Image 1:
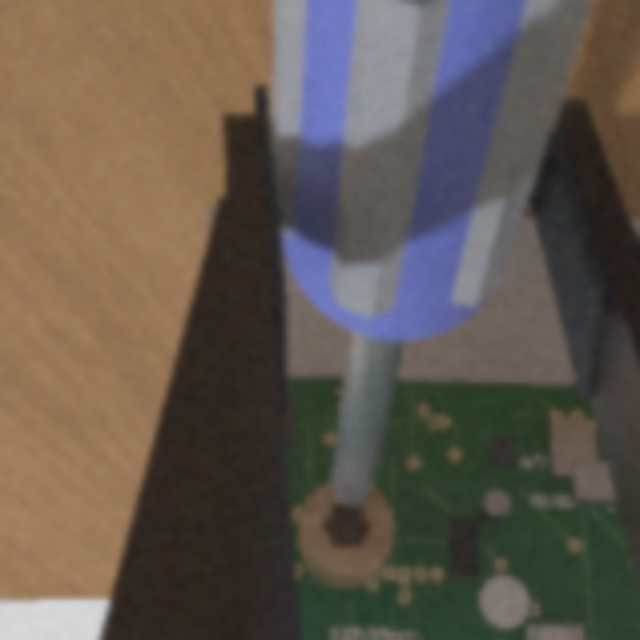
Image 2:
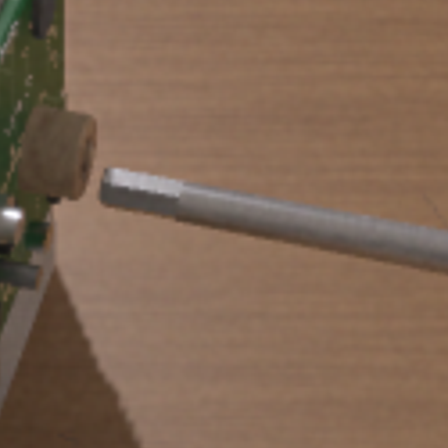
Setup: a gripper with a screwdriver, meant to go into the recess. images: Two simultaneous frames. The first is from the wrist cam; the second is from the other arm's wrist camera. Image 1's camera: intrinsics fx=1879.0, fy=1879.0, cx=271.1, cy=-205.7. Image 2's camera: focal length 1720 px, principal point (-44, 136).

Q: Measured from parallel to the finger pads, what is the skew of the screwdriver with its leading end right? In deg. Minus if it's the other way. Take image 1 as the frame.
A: 0

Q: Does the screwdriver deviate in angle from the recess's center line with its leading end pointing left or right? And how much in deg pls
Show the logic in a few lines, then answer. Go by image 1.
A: Leading end at (352, 485)
50 mm back along its center line: (375, 347)
If it were straight, that would be at (378, 350)
The difference has a component of 2.1 px left
At about 10.42 px/mm, that's 2.1 / 10.42 = 0.2 mm
Its back end leans asin(0.2 / 50) = 0° that way
So: 0°

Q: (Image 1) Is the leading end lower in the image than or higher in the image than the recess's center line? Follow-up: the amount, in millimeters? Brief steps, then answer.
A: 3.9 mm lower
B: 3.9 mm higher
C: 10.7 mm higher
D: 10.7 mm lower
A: Leading end at (352, 485), recess at (347, 524)
Gap along the axis ≈ 2.2 mm
Pushed straight in, it lands at (351, 490)
Its miss has a component of 34.2 px up in the image
Scale that way ≈ 8.8 px/mm
Offset = 34.2 / 8.8 = 3.9 mm
So: B
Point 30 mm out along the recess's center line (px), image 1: (360, 454)
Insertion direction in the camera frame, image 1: [-0.01, 0.56, 0.83]
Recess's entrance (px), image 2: (86, 158)
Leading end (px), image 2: (102, 186)
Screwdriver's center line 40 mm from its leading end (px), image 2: (427, 249)
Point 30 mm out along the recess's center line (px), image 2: (329, 204)
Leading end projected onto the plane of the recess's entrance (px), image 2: (85, 183)
